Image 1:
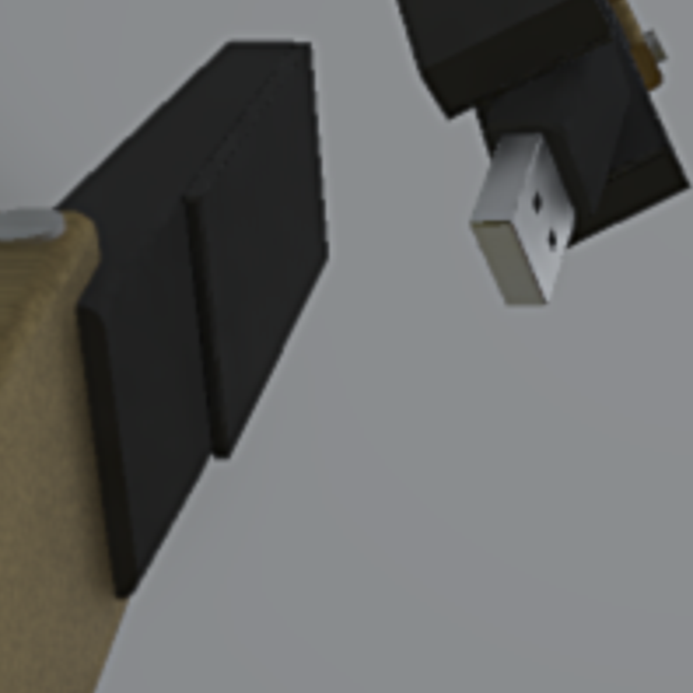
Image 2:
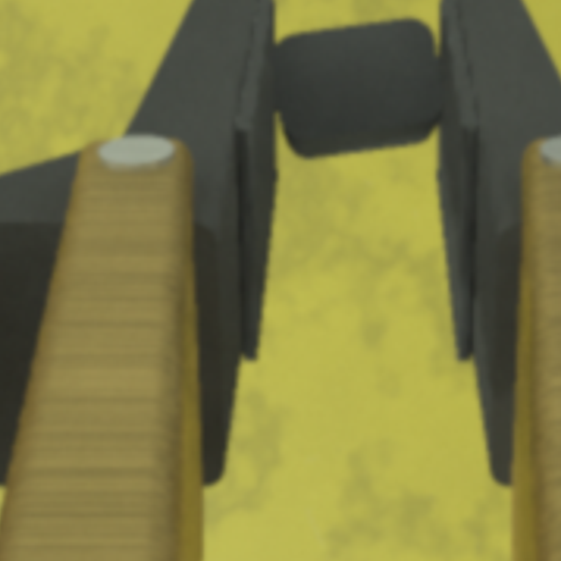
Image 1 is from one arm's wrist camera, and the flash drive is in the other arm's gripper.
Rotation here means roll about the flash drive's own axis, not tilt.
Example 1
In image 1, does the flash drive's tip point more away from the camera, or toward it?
Toward
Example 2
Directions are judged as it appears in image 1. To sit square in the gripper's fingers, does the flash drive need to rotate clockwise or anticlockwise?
Anticlockwise
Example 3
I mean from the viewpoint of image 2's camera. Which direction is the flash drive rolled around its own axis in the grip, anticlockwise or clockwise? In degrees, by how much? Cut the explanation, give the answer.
Anticlockwise, 7.8 deg
